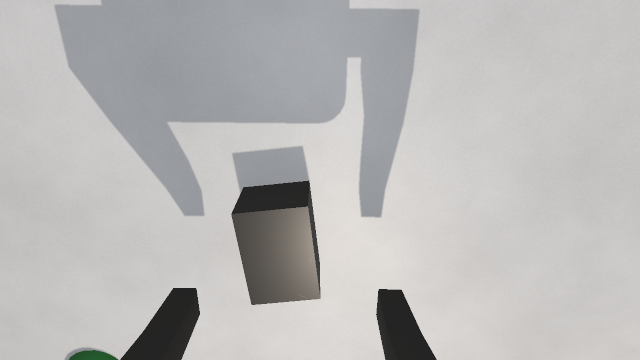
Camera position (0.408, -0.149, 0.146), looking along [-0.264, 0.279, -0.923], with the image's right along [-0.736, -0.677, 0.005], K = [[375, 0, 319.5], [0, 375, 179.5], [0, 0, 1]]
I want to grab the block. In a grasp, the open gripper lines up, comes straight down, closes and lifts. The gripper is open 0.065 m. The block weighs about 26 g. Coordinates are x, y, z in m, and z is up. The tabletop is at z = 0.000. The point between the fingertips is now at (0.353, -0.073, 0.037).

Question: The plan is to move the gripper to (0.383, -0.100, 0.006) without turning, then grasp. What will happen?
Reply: The fingers miss it, and close on air.
